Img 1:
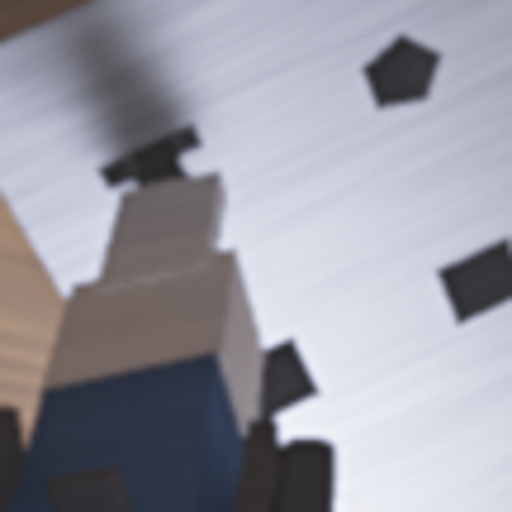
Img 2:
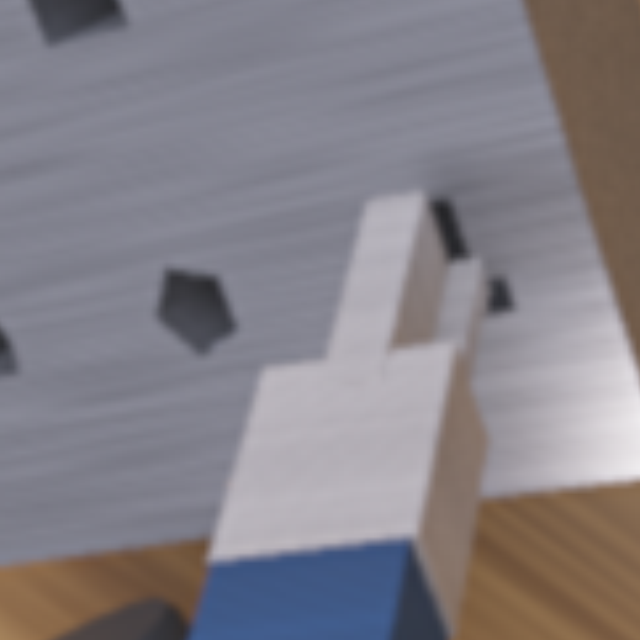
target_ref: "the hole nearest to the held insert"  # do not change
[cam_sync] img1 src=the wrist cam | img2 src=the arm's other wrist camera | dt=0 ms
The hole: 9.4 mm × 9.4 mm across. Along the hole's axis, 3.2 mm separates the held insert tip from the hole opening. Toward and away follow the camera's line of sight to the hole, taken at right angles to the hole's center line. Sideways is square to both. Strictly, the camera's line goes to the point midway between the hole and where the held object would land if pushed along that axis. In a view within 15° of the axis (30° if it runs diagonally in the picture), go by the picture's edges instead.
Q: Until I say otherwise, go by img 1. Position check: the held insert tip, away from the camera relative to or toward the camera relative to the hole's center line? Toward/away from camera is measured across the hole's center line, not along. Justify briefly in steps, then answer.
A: Img 1: tip at (185, 226), hole at (165, 185)
Img 2: tip at (414, 245), hole at (444, 261)
Let g be the gap along the axis, d the offset away from img 1's camera, and s the offset to the right in img 1
s ≈ 0.3 mm
In img 1 it looks 3.9 mm out along the axis: 0.58 g + 0.82 d = 3.9
In img 2 it looks 0.9 mm out along the axis: 0.54 g - 0.41 d + 0.74 s = 0.9
Solving: g = 3.2 mm, d = 2.5 mm
Final answer: Away
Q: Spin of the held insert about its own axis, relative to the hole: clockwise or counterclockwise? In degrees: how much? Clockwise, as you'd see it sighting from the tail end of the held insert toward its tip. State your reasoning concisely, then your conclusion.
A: Across its tip, its midline runs from (138, 236) to (232, 215)
Matched to the hole, that would run from (140, 242) to (230, 209)
So it's rolled about 8° clockwise
Final answer: 8° clockwise
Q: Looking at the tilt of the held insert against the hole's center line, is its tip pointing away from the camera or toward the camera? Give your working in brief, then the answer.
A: Tip at (185, 226)
30 mm back along its center line: (156, 375)
If it were straight, that would be at (272, 442)
The difference has a component of 87.5 px toward the camera
At about 9.86 px/mm, that's 87.5 / 9.86 = 8.9 mm
Its tail end leans asin(8.9 / 30) = 17° that way, so its tip points away from the camera
Final answer: Away
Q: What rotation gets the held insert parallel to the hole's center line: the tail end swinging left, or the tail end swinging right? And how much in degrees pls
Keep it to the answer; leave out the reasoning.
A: 12° right
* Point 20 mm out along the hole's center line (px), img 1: (219, 319)
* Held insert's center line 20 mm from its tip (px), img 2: (375, 417)
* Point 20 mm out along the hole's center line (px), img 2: (324, 363)
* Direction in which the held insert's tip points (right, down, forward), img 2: [0.07, -0.74, 0.67]
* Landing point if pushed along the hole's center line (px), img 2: (432, 230)
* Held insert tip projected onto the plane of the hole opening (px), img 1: (177, 206)
